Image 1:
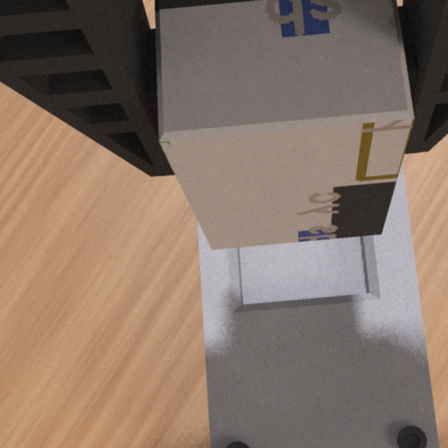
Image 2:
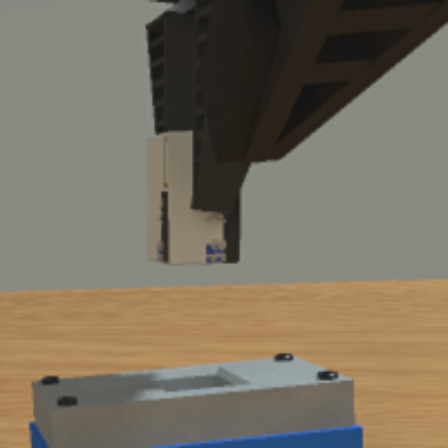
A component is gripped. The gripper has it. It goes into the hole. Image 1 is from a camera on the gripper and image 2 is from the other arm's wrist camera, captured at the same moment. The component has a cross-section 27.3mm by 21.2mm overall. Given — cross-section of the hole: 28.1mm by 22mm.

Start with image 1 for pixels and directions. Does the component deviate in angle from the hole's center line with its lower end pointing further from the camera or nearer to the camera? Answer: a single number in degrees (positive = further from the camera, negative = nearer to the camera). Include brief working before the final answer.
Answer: If it were straight, the component would be seen about 21° from end-on
It's seen about 24° from end-on
Its rear end leans 24 - 21 = 3° further from the camera, so its lower end points nearer to the camera
So: -3
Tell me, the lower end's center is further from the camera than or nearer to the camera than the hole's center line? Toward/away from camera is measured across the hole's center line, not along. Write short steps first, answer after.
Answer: Image 1: lower end at [291, 183], hole at [300, 247]
Image 2: lower end at [191, 261], hole at [194, 378]
Let g be the gap along the axis, d the offset away from image 1's camera, and s the offset to the right in image 1
s ≈ -0.7 mm
In image 1 it looks 10.8 mm out along the axis: 0.27 g + 0.96 d + 0.01 s = 10.8
In image 2 it looks 35.4 mm out along the axis: 0.98 g + 0.05 d - 0.18 s = 35.4
Solving: g = 35.9 mm, d = 1.2 mm
So: further
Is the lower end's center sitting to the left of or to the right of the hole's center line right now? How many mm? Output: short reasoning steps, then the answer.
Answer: Lower end at [291, 183], hole at [300, 247]
Gap along the axis ≈ 35.9 mm
Pushed straight in, it lands at [297, 243]
Its miss has a component of 3.3 px to the left
Scale that way ≈ 4.57 px/mm
Offset = 3.3 / 4.57 = 0.7 mm
So: 0.7 mm left
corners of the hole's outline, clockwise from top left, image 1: [233, 206], [359, 194], [370, 291], [240, 303]
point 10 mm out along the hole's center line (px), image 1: [299, 234]
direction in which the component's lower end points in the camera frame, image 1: [0.03, 0.26, 0.96]
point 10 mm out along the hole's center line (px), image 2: [192, 346]
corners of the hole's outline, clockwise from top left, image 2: [148, 374], [215, 368], [243, 383], [171, 390]
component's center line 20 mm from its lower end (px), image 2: [191, 194]
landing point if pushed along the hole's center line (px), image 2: [197, 378]
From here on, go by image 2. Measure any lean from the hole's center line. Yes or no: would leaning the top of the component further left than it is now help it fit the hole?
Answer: yes
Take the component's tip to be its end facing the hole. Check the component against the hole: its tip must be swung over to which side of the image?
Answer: Right
